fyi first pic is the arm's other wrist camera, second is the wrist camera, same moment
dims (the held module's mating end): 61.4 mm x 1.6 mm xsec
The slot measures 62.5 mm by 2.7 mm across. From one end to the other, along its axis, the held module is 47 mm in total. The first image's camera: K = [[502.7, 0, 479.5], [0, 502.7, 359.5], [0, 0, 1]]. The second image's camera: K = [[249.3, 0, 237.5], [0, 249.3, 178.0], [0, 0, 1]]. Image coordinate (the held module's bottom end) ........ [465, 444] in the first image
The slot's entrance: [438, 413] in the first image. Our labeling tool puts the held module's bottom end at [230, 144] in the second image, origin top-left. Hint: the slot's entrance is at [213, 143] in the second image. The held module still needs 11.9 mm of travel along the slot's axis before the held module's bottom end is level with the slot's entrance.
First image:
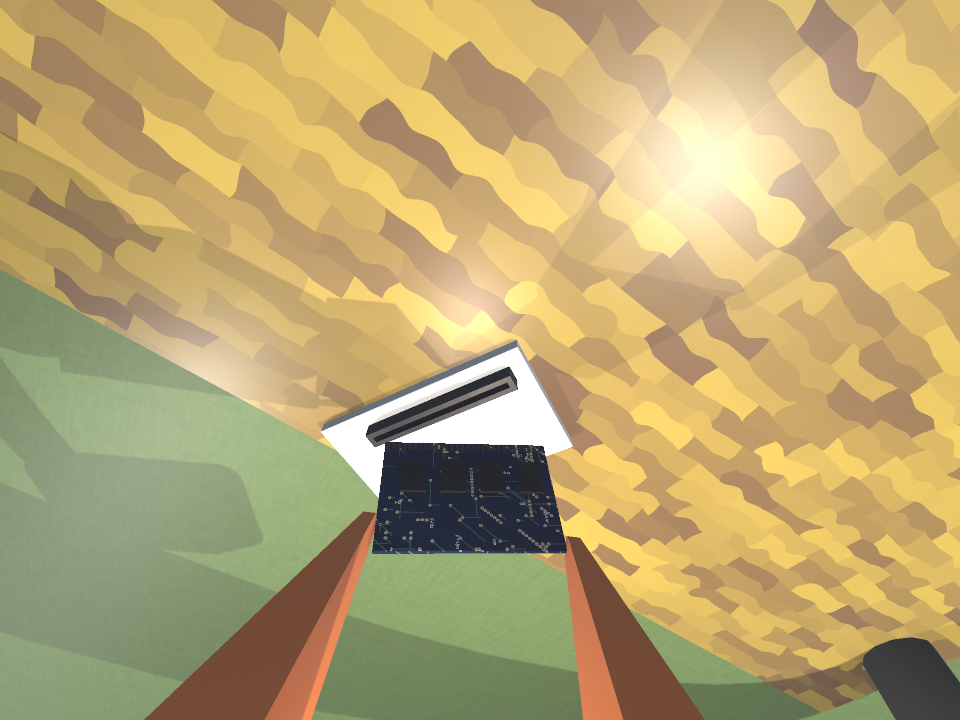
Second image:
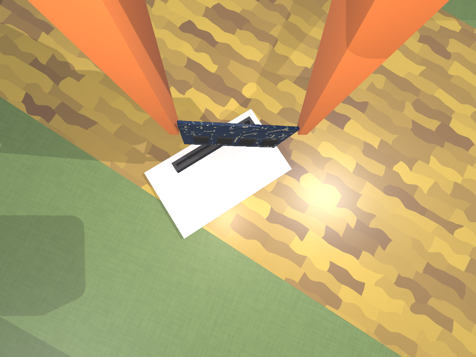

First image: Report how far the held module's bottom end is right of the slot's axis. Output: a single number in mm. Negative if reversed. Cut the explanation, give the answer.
11.8
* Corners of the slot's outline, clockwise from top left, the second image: [175, 164], [248, 120], [250, 122], [177, 167]
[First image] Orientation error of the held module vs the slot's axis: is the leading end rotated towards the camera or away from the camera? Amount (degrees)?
4° towards
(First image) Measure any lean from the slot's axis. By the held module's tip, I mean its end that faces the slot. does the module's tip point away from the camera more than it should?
no
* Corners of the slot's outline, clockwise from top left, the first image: [372, 438], [507, 382], [510, 387], [376, 442]
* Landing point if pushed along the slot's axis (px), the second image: [229, 149]
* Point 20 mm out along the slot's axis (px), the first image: [433, 447]
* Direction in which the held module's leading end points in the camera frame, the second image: [-0.14, 0.08, 0.99]
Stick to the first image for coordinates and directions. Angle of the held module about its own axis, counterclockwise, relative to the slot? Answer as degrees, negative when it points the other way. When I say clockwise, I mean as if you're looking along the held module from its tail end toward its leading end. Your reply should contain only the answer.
-33
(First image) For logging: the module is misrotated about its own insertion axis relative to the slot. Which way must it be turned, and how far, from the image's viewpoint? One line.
counterclockwise 33 degrees
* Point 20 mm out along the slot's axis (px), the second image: [212, 134]
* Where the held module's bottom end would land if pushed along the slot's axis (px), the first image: [467, 425]
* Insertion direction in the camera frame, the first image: [0.02, -0.53, 0.85]
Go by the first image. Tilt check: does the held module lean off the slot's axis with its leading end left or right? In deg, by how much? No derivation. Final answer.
5° left
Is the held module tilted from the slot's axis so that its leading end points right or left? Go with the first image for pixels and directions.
Left
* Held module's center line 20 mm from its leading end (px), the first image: [467, 485]
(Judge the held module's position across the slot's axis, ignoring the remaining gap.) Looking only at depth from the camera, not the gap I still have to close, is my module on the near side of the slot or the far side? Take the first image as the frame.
It's on the far side.
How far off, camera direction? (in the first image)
4.4 mm too far from the camera.
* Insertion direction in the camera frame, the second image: [-0.05, 0.15, 0.99]
